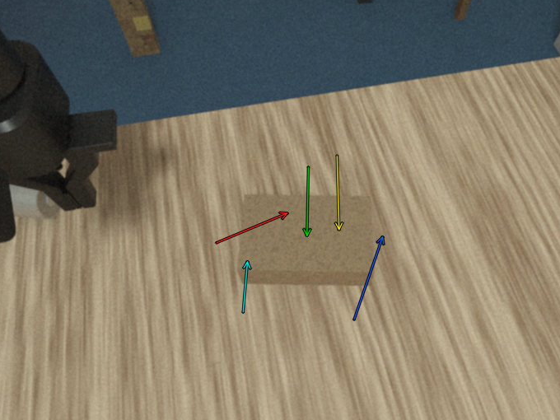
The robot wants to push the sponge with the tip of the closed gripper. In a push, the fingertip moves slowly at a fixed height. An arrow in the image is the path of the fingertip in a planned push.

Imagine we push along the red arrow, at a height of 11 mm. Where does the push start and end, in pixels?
From (216, 242) to (287, 213)

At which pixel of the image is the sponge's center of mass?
(306, 239)

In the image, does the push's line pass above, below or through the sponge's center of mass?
Above it

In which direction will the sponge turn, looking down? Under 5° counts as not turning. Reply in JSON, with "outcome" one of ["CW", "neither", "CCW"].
{"outcome": "CW"}
